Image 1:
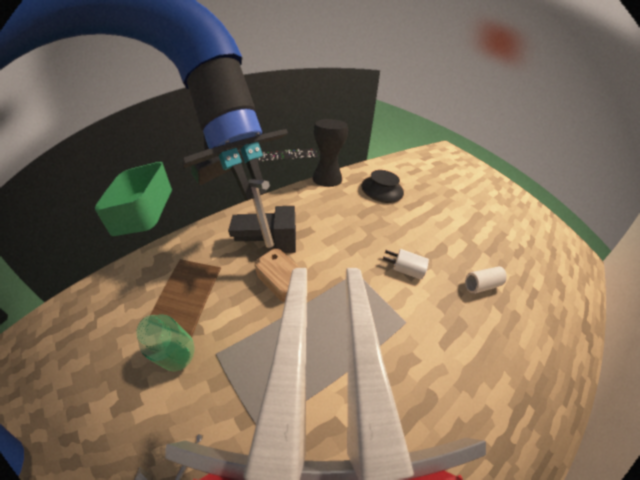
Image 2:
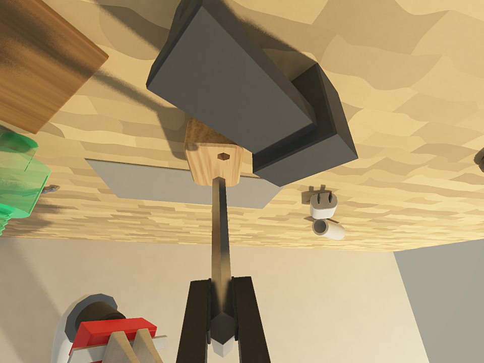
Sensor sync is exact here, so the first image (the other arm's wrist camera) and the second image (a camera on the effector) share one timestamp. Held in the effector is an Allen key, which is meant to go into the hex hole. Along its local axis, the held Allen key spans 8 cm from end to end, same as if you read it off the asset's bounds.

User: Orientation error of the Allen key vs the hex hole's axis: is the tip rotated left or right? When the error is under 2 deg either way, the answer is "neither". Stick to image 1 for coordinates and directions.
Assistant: Right
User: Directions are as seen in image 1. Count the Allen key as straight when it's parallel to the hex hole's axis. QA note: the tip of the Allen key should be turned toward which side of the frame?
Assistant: Left
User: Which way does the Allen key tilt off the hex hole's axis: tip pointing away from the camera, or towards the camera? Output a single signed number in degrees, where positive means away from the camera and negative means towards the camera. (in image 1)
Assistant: -20
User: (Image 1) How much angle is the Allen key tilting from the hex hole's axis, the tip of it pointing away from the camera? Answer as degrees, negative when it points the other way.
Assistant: -20
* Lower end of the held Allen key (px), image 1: (270, 246)
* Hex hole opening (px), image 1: (274, 256)
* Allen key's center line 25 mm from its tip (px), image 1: (264, 226)
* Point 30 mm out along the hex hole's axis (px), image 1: (271, 239)
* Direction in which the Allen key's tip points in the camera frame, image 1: [0.15, 0.86, 0.48]
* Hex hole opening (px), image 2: (223, 156)
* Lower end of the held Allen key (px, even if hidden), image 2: (218, 181)
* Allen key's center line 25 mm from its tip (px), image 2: (219, 213)
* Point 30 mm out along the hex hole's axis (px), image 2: (221, 198)
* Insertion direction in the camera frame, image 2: [0.00, -0.89, 0.45]
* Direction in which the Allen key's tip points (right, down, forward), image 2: [-0.10, -0.68, 0.73]
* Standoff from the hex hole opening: 19.4 mm
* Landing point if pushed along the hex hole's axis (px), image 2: (220, 155)
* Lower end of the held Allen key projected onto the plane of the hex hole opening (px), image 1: (271, 256)
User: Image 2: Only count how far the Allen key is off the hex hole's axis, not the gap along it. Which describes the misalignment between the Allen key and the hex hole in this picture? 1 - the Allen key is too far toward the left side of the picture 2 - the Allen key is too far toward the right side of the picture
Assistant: 1
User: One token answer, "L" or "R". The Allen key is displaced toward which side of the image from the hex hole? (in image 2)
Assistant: L
